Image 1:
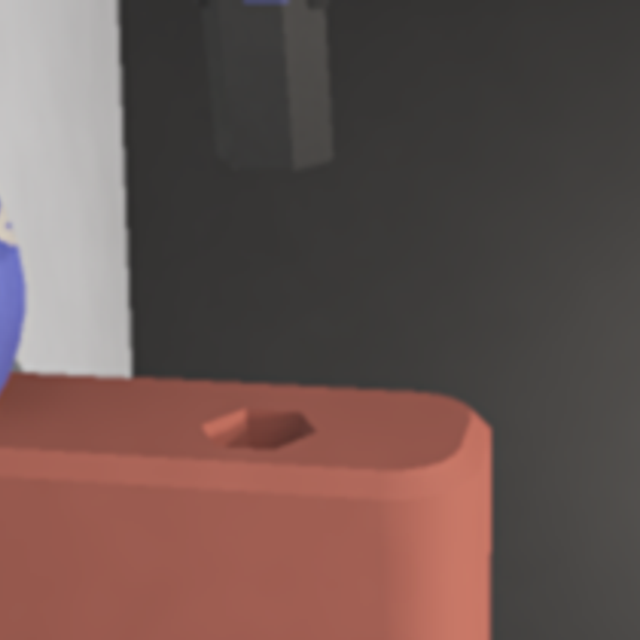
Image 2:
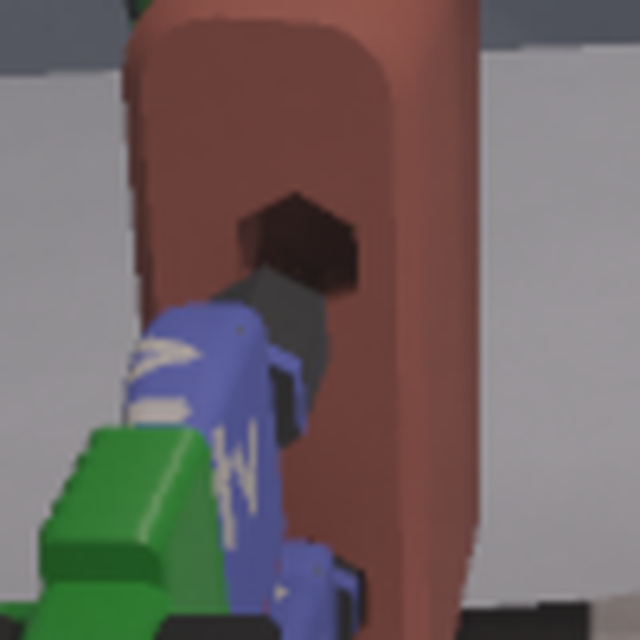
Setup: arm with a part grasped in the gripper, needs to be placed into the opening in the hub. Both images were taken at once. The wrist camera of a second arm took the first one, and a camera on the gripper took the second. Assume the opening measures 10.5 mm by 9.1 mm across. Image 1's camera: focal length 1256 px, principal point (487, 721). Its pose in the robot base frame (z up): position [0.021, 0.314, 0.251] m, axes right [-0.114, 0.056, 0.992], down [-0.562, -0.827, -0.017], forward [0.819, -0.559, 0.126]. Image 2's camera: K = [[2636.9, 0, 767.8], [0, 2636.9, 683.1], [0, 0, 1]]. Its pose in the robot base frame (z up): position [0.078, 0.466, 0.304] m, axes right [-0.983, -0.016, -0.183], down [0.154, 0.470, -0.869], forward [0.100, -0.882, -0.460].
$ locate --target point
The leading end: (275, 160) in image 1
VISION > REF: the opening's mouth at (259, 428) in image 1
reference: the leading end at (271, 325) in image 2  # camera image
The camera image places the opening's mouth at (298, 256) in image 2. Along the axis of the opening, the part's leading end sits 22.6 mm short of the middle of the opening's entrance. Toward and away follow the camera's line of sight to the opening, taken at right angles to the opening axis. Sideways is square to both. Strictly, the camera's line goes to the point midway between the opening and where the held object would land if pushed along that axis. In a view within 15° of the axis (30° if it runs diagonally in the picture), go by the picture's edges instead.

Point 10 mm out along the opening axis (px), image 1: (248, 315)
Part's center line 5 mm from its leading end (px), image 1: (269, 88)
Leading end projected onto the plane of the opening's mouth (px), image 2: (322, 208)

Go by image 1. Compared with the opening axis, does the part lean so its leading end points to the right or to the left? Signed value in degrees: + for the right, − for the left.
0
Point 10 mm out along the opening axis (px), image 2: (276, 306)
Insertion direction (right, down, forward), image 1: [-0.01, 0.83, 0.56]
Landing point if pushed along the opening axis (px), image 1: (297, 439)

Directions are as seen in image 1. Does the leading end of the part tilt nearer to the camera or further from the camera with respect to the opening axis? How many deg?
0°

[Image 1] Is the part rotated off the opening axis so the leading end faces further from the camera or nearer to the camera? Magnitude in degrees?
0°
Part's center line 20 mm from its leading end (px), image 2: (217, 451)

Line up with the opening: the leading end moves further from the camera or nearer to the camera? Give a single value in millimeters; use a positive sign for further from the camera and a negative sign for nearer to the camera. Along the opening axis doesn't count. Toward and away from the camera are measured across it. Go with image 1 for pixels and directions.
3.1

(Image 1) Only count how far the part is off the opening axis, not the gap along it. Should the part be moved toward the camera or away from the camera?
away from the camera
